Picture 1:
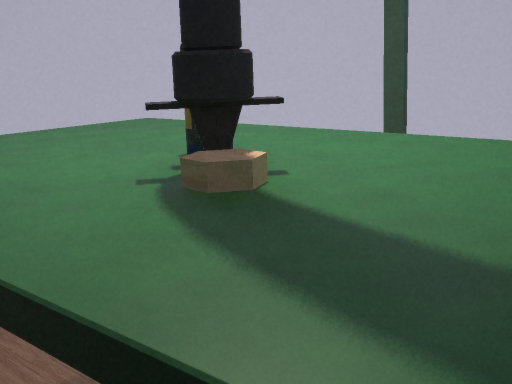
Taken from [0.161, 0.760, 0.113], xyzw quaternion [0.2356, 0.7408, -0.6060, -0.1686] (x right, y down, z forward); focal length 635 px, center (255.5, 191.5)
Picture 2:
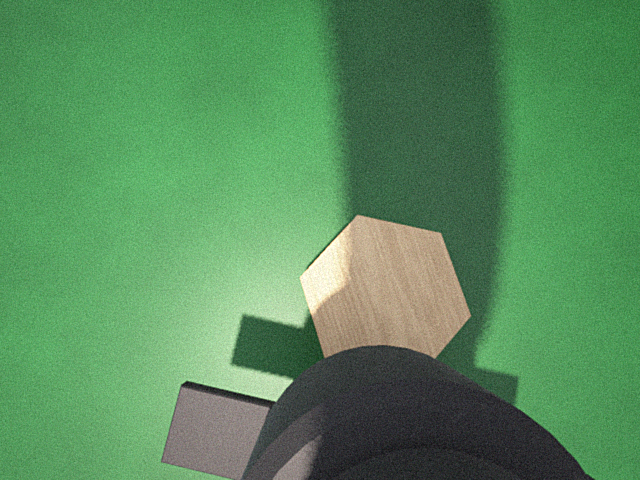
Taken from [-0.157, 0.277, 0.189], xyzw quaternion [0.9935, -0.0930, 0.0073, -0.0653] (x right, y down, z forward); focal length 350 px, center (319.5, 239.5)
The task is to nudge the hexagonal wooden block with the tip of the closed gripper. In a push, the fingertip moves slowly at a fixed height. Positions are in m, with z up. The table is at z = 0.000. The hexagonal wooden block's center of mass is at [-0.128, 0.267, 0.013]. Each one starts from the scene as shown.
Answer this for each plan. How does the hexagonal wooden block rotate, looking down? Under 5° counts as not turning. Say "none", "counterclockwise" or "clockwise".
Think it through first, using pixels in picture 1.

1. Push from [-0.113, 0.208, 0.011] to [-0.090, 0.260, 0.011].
Center of mass: [224, 169]
Path: [179, 166] to [183, 176]
Looking along the push, its line passes 0.038 m right of the center of mass.
Pushing on the right turns it counterclockwise.
Answer: counterclockwise

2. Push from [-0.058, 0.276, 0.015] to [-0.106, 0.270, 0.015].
Center of mass: [224, 169]
Path: [158, 180] to [204, 171]
Looking along the push, its line passes 0.001 m right of the center of mass.
That leaves almost no lever to turn it.
Answer: none

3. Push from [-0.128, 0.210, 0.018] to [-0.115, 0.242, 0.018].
Center of mass: [224, 169]
Path: [194, 157] to [198, 163]
Looking along the push, its line passes 0.022 m right of the center of mass.
Pushing on the right turns it counterclockwise.
Answer: counterclockwise
